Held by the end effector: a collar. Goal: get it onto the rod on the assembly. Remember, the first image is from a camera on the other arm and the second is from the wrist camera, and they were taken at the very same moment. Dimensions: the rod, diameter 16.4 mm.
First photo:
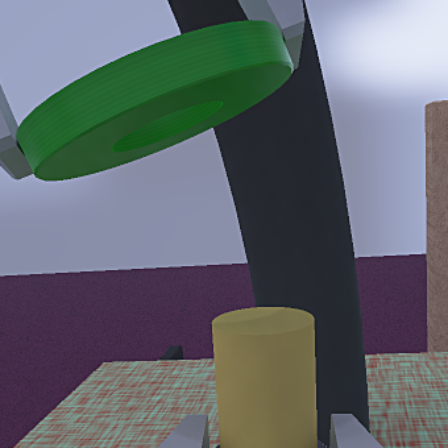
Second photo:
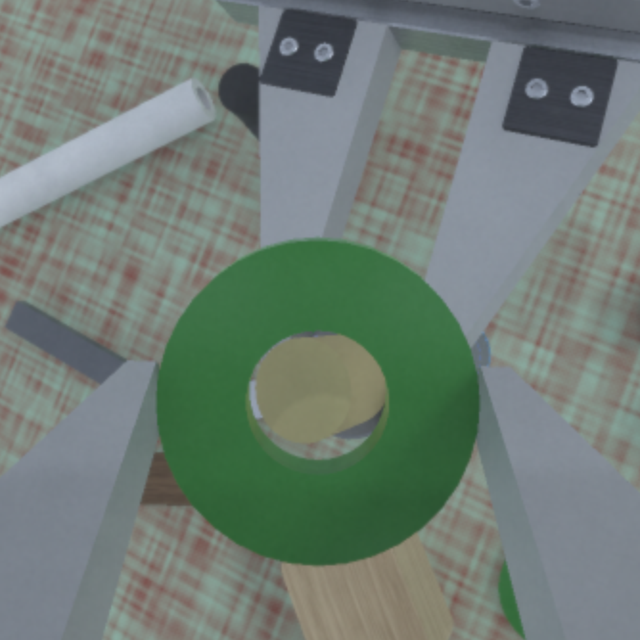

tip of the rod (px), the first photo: x=263, y=319
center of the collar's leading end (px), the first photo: x=167, y=127
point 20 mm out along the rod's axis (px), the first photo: x=257, y=193
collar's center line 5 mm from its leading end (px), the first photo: x=152, y=92
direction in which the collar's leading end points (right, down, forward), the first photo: [0.39, 0.91, 0.15]
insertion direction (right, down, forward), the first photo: [0.04, 0.97, 0.24]
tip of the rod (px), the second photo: x=302, y=390
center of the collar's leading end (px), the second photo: x=317, y=391
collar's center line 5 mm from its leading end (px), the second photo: x=317, y=401
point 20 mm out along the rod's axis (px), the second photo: x=252, y=402
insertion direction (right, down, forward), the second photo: [0.34, 0.17, 0.93]
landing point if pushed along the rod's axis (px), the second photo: x=381, y=374
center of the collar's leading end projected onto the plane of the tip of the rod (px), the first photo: x=184, y=333
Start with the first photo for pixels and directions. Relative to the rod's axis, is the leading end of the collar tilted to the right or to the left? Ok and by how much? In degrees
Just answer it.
right, 20°
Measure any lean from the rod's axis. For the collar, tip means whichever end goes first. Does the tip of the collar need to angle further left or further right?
Further left
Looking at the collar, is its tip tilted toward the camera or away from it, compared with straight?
toward
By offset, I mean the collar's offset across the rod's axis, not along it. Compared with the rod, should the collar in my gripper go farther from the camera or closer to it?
It should go farther from the camera.
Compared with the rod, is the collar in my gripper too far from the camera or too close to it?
It's too close to the camera.
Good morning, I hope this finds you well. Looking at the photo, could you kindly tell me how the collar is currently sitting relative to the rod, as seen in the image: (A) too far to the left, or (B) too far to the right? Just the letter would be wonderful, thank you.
A
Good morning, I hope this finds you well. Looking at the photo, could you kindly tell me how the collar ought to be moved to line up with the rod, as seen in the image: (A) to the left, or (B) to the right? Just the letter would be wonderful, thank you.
B
